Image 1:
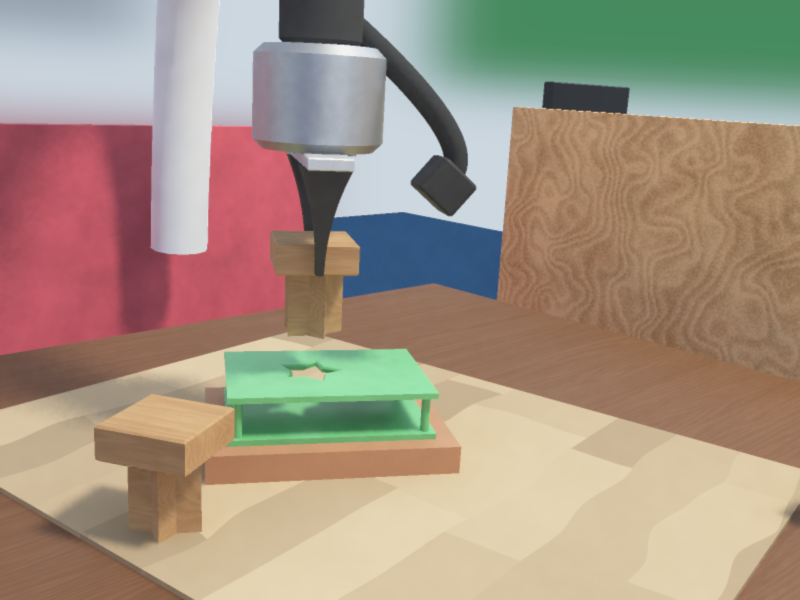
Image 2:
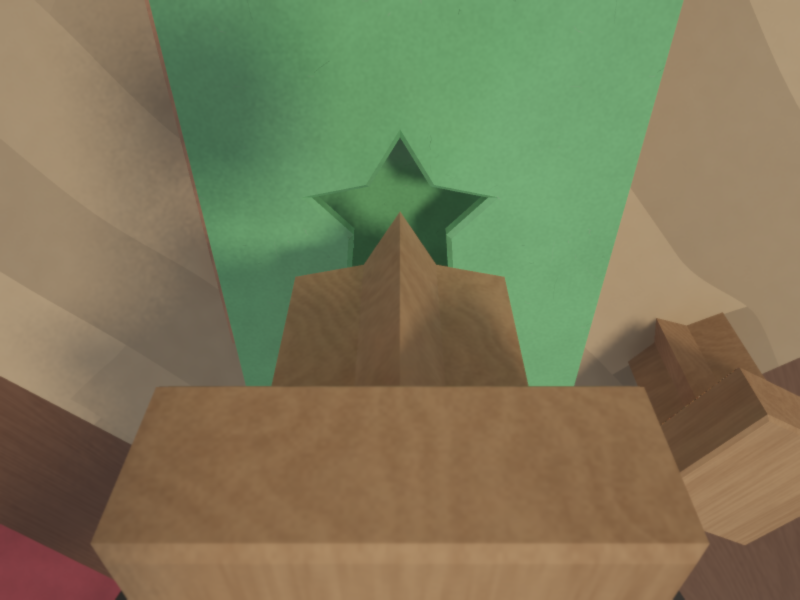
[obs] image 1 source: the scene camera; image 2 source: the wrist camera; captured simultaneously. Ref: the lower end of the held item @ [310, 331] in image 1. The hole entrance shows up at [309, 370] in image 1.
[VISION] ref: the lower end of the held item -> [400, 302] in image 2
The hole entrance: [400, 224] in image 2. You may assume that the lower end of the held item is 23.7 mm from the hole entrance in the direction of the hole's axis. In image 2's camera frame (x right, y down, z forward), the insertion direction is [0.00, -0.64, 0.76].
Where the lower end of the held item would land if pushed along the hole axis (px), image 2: [400, 224]
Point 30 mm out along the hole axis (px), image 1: [311, 320]
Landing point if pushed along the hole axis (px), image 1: [309, 370]
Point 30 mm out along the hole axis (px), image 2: [400, 328]
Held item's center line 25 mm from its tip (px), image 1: [312, 288]
